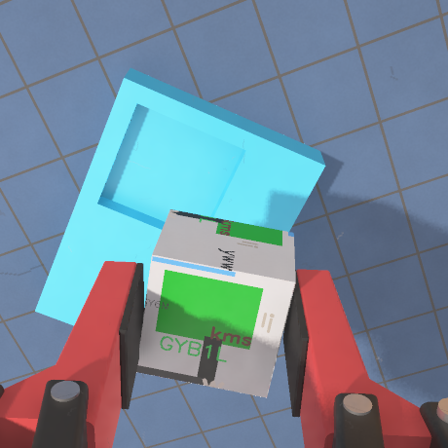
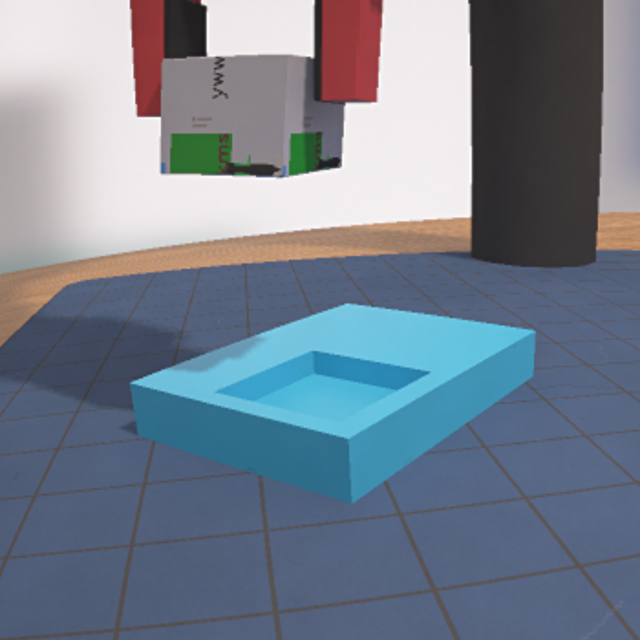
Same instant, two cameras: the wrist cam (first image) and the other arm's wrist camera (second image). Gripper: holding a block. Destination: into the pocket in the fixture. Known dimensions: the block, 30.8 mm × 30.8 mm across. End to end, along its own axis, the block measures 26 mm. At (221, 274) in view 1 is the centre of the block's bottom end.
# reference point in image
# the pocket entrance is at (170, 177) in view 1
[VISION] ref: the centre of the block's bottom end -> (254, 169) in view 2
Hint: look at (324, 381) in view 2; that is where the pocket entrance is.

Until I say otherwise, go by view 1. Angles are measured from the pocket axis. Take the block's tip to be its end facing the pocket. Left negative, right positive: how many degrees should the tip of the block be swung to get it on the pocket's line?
-4°
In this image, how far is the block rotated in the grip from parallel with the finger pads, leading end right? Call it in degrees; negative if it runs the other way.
4
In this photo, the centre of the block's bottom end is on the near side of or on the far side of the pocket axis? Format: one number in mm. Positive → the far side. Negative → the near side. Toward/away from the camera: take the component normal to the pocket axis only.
5.1
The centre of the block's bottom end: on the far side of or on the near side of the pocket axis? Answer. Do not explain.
far side
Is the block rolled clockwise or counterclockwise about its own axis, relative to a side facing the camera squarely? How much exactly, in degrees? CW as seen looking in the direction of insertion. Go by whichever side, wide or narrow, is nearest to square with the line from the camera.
clockwise, 1°
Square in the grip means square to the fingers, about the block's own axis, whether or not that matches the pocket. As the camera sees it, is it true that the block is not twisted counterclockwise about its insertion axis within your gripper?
Yes
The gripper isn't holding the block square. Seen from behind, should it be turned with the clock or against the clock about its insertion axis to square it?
It should be turned against the clock.
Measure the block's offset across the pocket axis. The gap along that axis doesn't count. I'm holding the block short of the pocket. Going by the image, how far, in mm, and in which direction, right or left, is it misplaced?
17.9 mm, right
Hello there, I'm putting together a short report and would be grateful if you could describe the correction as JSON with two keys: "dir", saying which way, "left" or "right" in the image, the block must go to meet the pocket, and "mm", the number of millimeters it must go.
{"dir": "left", "mm": 17.9}
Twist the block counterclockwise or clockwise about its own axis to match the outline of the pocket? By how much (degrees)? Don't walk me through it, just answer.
clockwise, 14°
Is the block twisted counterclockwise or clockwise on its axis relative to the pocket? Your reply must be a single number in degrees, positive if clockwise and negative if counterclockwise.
-14
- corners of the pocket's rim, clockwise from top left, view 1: (137, 103), (246, 150), (200, 245), (97, 203)
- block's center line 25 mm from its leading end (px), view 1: (211, 328)
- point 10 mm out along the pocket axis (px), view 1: (167, 189)
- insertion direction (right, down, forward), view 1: [0.03, -0.43, 0.90]
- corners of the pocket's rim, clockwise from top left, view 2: (213, 392), (312, 350), (432, 372), (339, 422)
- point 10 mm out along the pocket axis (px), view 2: (322, 339)
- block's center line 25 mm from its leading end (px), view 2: (258, 62)
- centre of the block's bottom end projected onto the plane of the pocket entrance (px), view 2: (264, 369)
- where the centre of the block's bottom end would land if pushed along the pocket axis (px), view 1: (223, 199)
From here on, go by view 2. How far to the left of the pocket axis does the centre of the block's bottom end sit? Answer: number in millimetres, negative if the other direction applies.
14.0
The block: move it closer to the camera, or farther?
Closer
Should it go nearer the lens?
Yes
